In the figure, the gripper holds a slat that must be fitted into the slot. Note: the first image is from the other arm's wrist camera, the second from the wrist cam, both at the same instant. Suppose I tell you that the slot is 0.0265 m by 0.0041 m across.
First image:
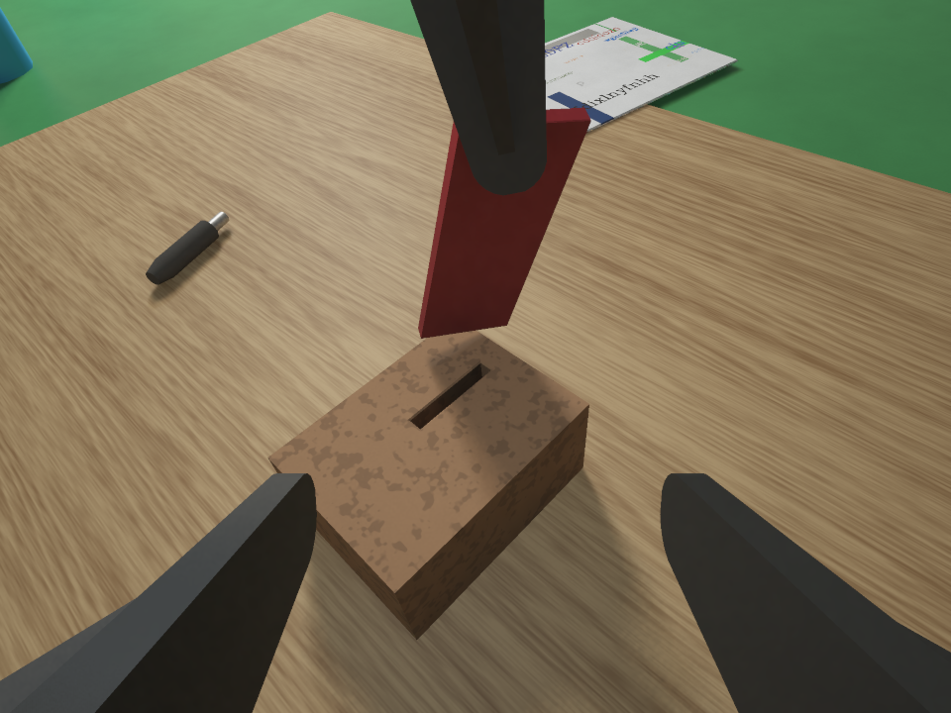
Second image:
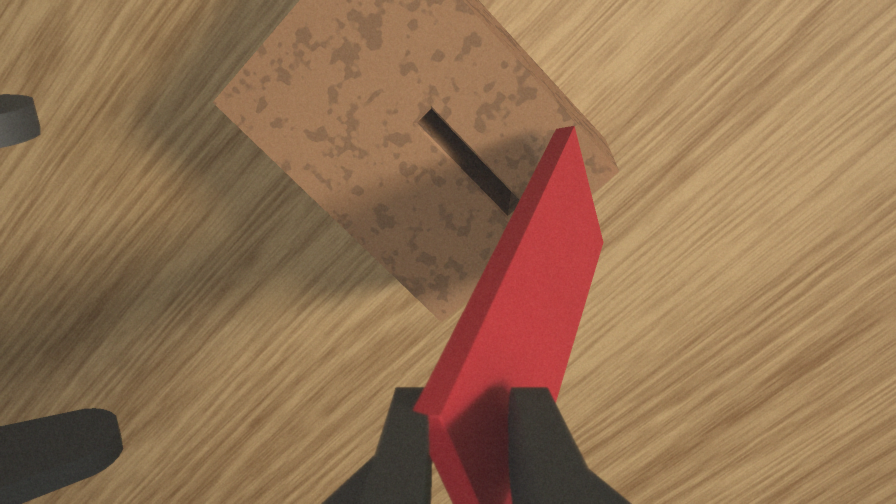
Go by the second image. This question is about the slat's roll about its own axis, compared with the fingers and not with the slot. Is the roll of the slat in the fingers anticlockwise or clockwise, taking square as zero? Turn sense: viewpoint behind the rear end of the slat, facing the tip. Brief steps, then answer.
Across its tip, its midline runs from (572, 188) to (589, 186)
Square in the fingers, that would run from (571, 185) to (590, 188)
So it's rolled about 19° anticlockwise
Final answer: anticlockwise

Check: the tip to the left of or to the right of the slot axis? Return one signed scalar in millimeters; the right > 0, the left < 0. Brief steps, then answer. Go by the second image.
Tip at (580, 187), slot at (470, 163)
Gap along the axis ≈ 2.8 mm
Pushed straight in, it lands at (580, 183)
Its miss has a component of 110.6 px to the right
Scale that way ≈ 5.01 px/mm
Offset = 110.6 / 5.01 = 22.1 mm
Final answer: 22.1

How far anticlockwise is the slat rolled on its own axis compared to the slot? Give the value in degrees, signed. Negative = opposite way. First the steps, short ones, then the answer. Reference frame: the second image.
Across its tip, its midline runs from (572, 188) to (589, 186)
Matched to the slot, that would run from (574, 192) to (587, 182)
So it's rolled about 29° clockwise
Final answer: -29

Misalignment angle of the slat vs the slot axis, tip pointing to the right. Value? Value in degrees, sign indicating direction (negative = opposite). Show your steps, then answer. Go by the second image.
Tip at (580, 187)
50 mm back along its center line: (515, 358)
If it were straight, that would be at (602, 291)
The difference has a component of 82.1 px to the left
At about 7.46 px/mm, that's 82.1 / 7.46 = 11.0 mm
Its rear end leans asin(11.0 / 50) = 13° that way, so its tip points to the right
Final answer: 13

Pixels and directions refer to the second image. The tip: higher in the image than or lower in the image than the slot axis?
lower

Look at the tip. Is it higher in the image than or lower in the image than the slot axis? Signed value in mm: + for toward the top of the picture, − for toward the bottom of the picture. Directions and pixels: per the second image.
-3.4

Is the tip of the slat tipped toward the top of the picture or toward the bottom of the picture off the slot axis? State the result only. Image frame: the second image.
up

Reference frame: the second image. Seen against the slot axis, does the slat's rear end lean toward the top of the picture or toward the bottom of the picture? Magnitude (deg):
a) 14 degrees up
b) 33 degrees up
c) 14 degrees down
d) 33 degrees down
c

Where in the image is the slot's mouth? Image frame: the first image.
(451, 393)

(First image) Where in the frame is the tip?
(463, 327)

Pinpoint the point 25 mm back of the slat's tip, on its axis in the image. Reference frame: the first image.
(478, 275)

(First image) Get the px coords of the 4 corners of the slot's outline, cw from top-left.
(409, 419), (480, 361), (491, 369), (420, 428)

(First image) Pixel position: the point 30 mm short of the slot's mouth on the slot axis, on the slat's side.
(437, 313)

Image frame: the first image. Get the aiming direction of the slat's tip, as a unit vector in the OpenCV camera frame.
[-0.17, 0.48, 0.86]

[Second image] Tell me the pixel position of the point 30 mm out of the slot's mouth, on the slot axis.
(453, 208)

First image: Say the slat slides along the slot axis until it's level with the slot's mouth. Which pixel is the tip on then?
(464, 334)

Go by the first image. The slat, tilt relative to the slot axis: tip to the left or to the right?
left
